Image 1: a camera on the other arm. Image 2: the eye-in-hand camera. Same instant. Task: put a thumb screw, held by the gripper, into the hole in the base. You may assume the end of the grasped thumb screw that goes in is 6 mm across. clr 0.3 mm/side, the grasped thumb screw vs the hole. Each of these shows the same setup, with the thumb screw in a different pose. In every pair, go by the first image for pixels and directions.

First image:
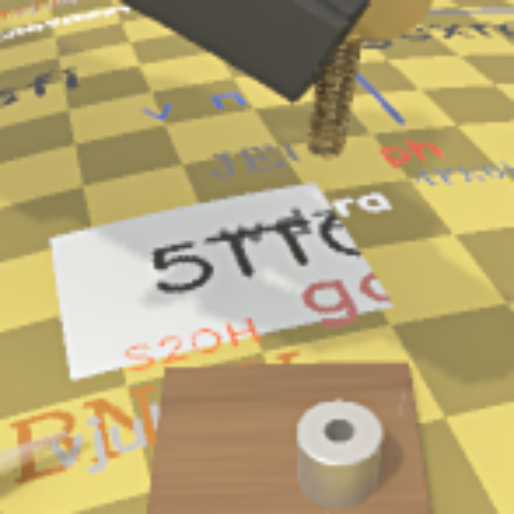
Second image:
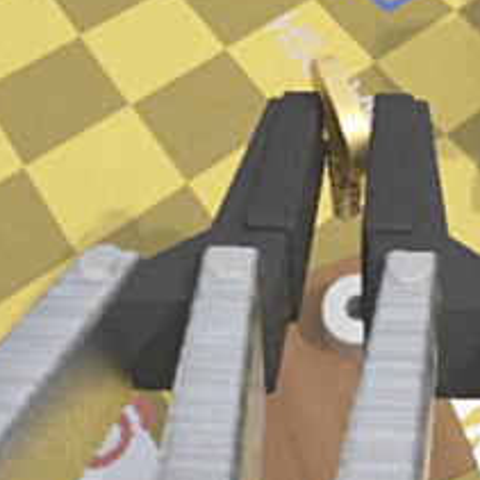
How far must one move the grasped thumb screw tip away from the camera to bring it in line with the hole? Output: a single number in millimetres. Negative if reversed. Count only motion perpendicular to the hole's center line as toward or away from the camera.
-1.3

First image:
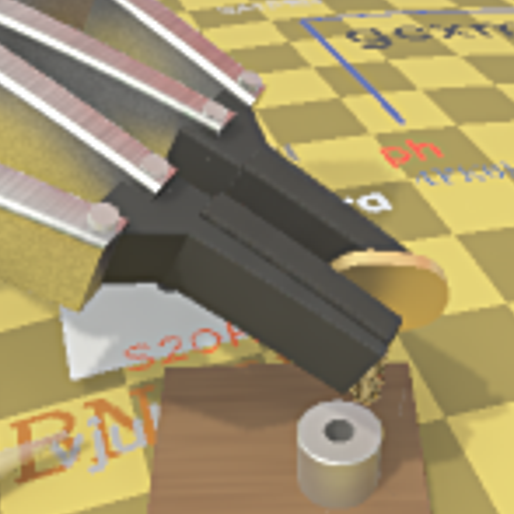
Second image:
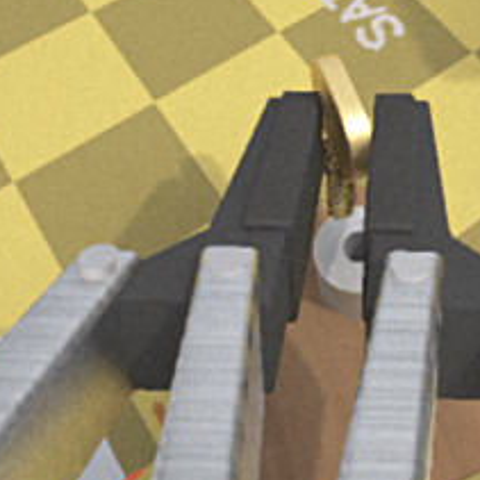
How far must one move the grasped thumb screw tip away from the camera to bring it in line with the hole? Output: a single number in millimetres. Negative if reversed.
-2.3

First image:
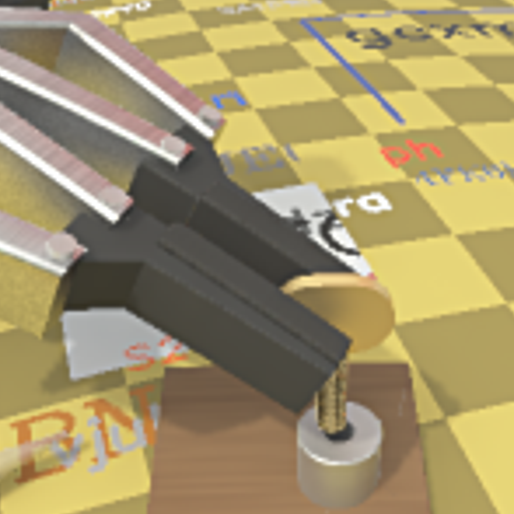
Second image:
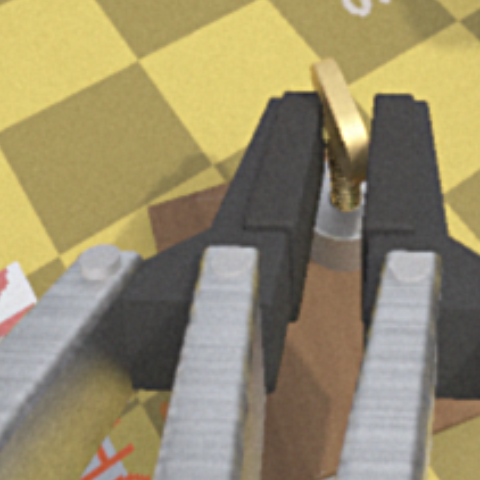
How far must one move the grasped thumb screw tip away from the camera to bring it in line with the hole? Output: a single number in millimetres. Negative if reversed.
-0.1
